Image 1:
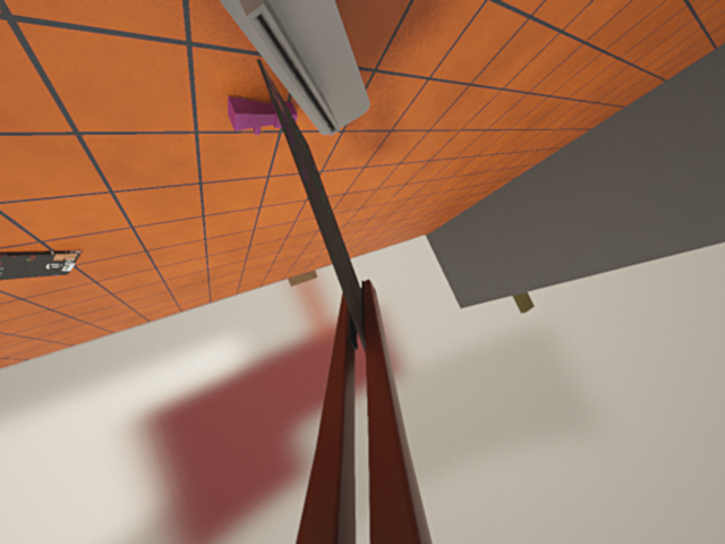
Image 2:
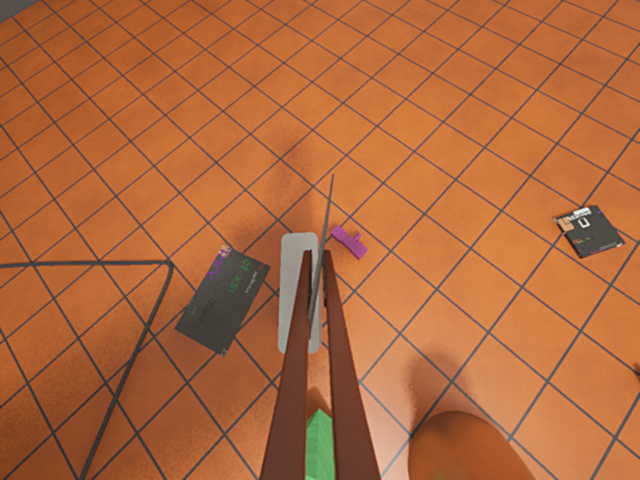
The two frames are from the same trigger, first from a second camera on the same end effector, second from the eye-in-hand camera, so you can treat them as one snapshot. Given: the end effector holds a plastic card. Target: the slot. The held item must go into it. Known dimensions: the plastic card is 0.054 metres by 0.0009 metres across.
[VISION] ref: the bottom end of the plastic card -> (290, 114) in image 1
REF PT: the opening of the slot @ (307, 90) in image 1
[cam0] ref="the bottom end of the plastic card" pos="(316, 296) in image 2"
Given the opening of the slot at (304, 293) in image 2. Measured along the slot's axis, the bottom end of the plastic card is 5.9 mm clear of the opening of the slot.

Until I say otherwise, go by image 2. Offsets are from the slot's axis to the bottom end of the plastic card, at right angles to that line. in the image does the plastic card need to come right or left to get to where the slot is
left
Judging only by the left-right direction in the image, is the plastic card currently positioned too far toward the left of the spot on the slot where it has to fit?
No
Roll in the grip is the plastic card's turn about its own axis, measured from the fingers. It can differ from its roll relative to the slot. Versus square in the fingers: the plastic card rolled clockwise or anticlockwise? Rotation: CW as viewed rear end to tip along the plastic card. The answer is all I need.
Clockwise
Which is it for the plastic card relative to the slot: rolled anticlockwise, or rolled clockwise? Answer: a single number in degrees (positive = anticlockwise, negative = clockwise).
-9.7
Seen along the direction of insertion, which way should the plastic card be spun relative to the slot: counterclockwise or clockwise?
It should be spun counterclockwise.
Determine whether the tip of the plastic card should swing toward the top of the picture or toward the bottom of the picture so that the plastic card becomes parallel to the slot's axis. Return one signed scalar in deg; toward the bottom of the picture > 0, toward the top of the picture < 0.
-9.1
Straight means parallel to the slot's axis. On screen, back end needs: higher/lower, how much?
Lower, 9.1°
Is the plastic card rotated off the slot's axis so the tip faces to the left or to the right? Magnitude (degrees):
5.8° left
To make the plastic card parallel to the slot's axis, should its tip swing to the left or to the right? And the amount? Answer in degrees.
5.8° right
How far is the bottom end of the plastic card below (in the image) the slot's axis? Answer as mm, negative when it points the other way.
2.0
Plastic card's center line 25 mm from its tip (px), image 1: (315, 183)
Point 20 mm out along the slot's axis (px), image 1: (329, 138)
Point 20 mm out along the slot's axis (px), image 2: (300, 290)
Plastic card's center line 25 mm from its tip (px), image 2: (317, 285)
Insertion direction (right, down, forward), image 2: [0.06, 0.30, 0.95]
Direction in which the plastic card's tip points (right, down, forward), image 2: [-0.04, 0.45, 0.89]
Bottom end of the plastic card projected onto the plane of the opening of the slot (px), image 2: (317, 296)
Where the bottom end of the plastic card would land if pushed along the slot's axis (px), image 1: (283, 99)
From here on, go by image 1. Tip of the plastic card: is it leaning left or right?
Right.
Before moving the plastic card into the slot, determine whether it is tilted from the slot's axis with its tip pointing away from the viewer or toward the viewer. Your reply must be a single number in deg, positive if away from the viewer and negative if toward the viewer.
-10.0
